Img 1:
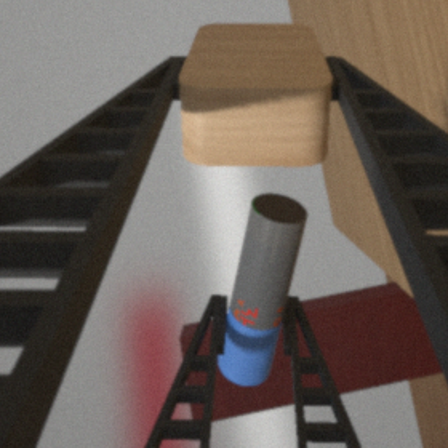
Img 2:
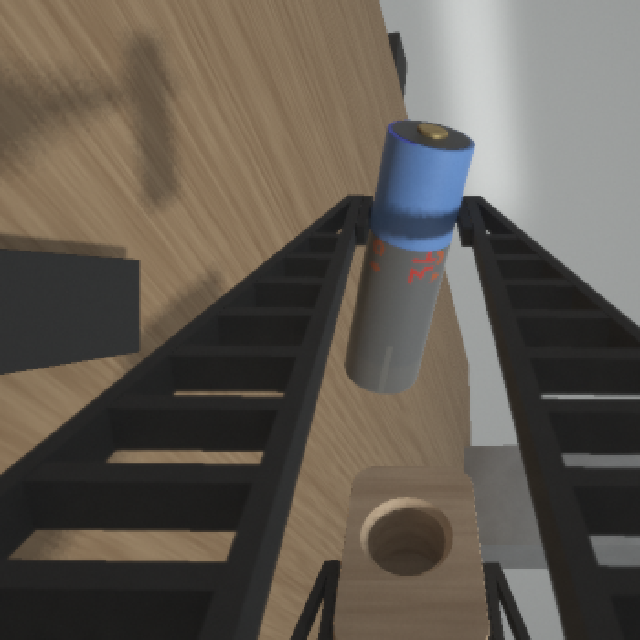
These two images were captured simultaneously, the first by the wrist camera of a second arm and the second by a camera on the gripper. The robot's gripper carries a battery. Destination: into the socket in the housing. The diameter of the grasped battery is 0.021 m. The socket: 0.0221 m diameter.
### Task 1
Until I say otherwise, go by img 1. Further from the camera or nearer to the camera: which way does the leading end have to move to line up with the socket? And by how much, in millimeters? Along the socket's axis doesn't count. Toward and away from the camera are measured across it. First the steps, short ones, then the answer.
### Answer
Img 1: leading end at (279, 207), socket at (260, 111)
Img 2: leading end at (380, 368), socket at (406, 534)
Let g be the gap along the axis, d the offset away from img 1's camera, and s the offset to the right in img 1
s ≈ 7.1 mm
In img 1 it looks 34.5 mm out along the axis: 0.91 g - 0.42 d + 0.01 s = 34.5
In img 2 it looks 40.5 mm out along the axis: 0.67 g + 0.74 d - 0.02 s = 40.5
Solving: g = 44.6 mm, d = 14.6 mm
So: 14.6 mm nearer

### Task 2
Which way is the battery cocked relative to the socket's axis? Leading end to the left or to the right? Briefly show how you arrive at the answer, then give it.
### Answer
Leading end at (279, 207)
50 mm back along its center line: (253, 321)
If it were straight, that would be at (277, 314)
The difference has a component of 23.4 px to the left
At about 2.56 px/mm, that's 23.4 / 2.56 = 9.1 mm
Its back end leans asin(9.1 / 50) = 10° that way, so its leading end points to the right
So: right

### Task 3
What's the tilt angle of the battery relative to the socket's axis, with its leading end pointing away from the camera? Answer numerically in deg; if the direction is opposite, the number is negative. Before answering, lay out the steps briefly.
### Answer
Leading end at (279, 207)
50 mm back along its center line: (253, 321)
If it were straight, that would be at (277, 314)
The difference has a component of 10.9 px nearer to the camera
At about 2.07 px/mm, that's 10.9 / 2.07 = 5.3 mm
Its back end leans asin(5.3 / 50) = 6° that way, so its leading end points further from the camera
So: 6
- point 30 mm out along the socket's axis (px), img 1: (259, 194)
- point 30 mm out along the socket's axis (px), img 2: (406, 447)
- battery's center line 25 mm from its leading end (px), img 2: (396, 294)
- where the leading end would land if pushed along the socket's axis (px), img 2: (382, 494)
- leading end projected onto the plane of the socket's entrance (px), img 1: (282, 93)

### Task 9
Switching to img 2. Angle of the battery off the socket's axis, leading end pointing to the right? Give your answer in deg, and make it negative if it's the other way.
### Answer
-11
